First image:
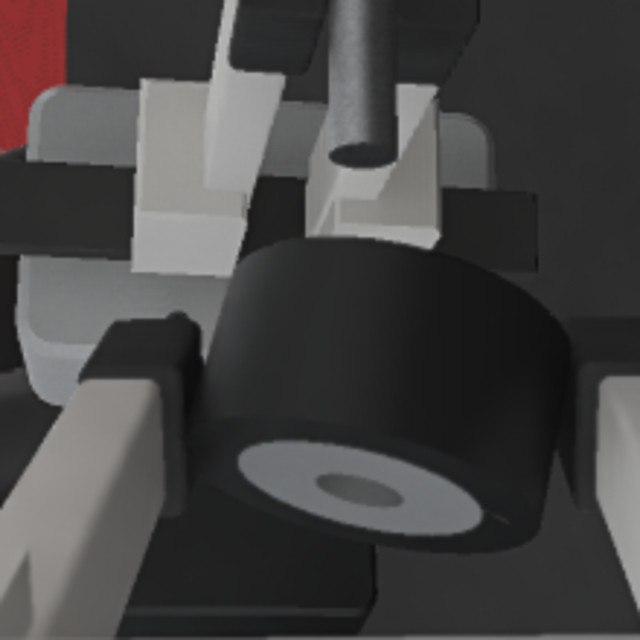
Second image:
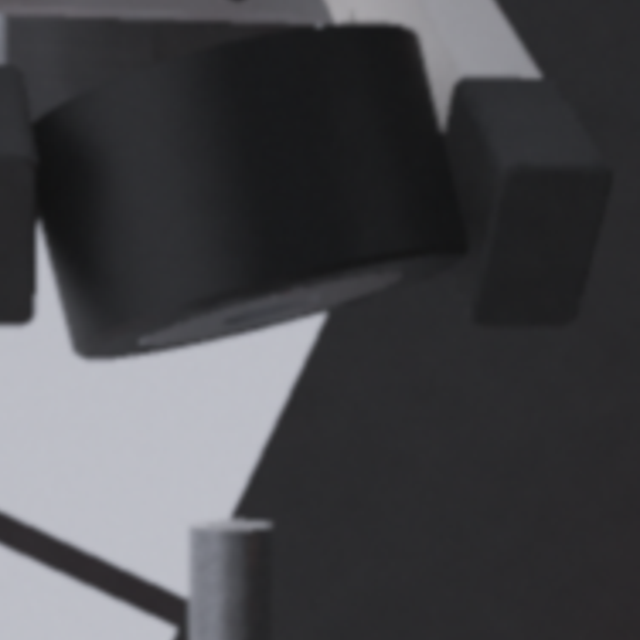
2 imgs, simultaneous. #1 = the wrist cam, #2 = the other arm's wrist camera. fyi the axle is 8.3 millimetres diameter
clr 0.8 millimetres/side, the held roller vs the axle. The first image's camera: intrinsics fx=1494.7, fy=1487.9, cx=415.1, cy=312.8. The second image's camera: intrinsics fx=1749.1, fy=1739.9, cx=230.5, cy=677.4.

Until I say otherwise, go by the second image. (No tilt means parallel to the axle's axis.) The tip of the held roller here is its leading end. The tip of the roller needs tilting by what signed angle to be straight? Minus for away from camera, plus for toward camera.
-5°
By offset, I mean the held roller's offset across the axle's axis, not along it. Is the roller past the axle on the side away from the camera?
Yes
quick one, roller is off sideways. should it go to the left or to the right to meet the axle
to the left
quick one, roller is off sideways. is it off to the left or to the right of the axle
to the right
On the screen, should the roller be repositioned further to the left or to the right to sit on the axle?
It should be repositioned further to the left.
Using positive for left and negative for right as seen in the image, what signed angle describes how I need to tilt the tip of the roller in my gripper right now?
14°
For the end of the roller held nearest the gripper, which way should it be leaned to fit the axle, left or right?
right
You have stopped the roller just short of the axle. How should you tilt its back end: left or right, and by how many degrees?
Right, 14°
